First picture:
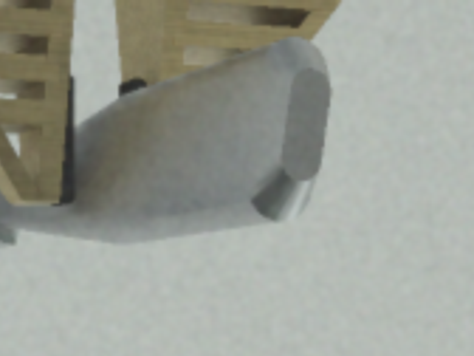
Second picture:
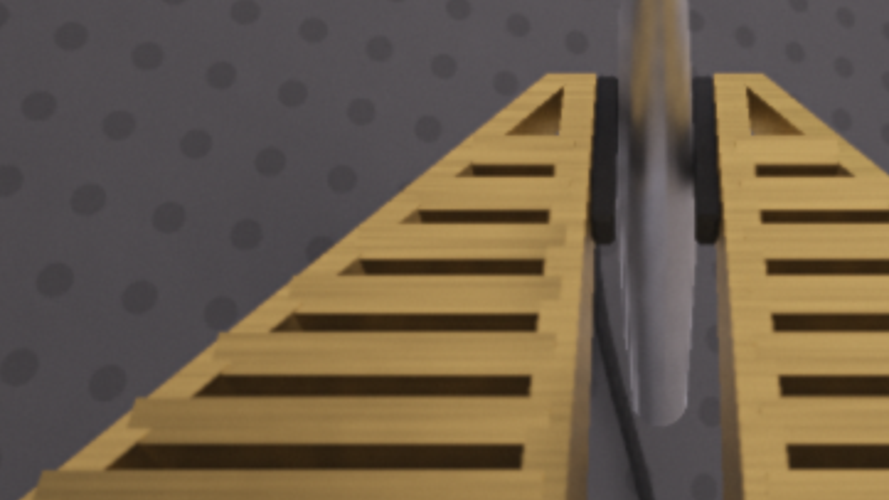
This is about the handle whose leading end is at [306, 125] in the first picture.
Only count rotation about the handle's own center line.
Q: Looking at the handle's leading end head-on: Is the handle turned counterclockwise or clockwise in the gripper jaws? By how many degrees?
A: 8 deg clockwise
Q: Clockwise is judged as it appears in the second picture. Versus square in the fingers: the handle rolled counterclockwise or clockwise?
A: Counterclockwise
